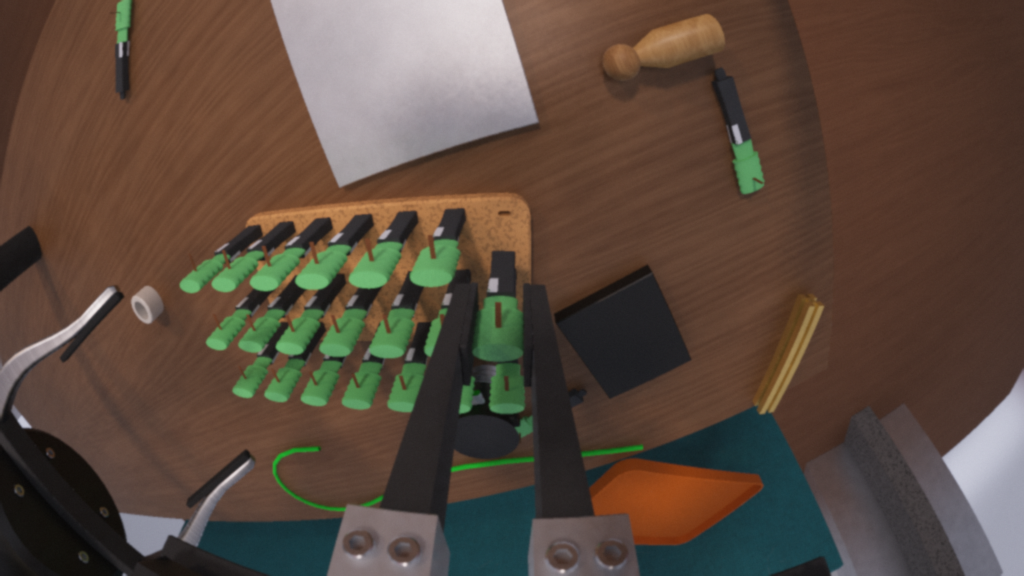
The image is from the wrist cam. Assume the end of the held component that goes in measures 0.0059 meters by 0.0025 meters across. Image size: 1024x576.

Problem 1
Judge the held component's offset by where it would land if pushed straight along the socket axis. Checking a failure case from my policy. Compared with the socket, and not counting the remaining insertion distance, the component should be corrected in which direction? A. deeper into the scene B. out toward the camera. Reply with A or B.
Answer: B
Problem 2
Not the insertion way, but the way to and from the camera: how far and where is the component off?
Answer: 10.0 mm too far from the camera
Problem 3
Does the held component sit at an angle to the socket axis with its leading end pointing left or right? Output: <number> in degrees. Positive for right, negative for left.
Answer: 0
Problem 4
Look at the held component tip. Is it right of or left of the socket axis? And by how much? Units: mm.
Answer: 1.0 mm right
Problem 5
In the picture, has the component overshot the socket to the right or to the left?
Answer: It has overshot to the right.
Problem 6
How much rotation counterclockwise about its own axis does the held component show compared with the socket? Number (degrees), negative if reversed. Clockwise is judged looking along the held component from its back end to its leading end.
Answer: -2
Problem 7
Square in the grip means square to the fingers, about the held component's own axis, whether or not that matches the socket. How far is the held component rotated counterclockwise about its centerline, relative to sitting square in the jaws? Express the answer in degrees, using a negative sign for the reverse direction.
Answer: 0
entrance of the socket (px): [504, 213]
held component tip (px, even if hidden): [503, 252]
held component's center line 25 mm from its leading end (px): [502, 281]
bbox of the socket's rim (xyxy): [498, 210, 510, 216]
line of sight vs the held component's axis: 26°
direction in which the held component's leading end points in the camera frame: [0.01, -0.52, 0.85]
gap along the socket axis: 22.5 mm
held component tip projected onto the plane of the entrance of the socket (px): [505, 232]
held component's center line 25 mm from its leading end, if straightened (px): [502, 281]
